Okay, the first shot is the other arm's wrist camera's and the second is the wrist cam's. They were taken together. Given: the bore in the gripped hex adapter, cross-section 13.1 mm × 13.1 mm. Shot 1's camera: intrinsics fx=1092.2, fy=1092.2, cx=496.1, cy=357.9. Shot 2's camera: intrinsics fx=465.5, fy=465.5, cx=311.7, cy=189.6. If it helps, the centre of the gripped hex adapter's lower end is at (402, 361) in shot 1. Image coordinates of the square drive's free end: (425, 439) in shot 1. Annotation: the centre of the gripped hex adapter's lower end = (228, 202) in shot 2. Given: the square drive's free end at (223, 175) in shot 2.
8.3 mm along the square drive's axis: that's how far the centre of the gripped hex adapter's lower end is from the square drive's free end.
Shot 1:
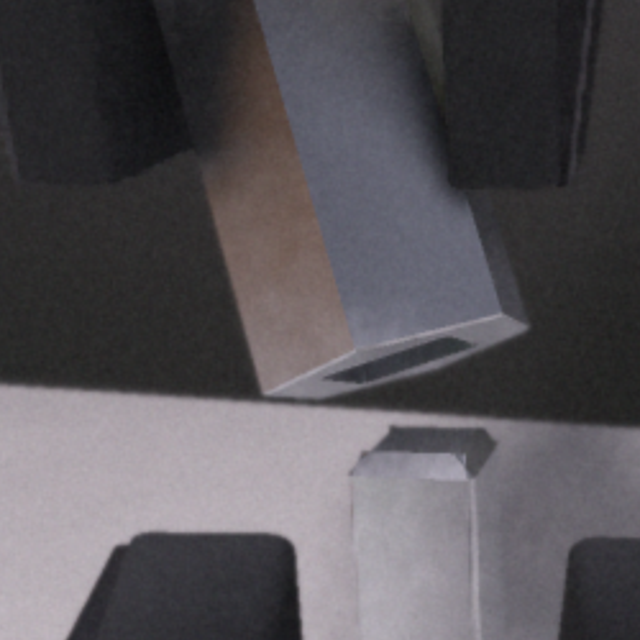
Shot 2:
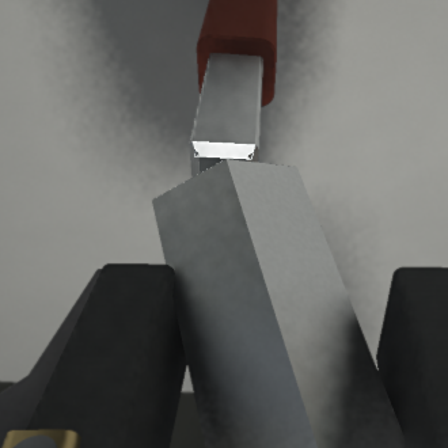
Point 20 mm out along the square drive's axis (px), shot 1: (415, 240)
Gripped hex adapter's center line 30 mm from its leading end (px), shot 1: (319, 79)
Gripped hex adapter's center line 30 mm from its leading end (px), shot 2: (280, 373)
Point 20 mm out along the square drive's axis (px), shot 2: (212, 259)
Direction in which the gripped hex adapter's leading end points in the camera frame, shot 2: [-0.34, -0.83, 0.44]
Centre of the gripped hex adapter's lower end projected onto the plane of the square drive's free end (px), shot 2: (231, 171)
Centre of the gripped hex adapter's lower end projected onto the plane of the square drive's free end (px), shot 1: (406, 442)

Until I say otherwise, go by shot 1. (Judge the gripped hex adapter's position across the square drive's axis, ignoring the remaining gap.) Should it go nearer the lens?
No

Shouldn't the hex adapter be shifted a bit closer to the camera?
No

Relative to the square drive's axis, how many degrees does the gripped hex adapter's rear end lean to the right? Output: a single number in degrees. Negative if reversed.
-13

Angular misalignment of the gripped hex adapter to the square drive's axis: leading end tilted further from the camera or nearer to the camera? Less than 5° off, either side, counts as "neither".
Nearer

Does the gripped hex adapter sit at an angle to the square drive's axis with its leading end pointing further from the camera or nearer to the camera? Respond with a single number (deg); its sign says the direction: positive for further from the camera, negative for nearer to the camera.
-21

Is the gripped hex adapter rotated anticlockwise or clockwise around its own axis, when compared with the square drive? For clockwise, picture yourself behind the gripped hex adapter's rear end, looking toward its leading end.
Anticlockwise
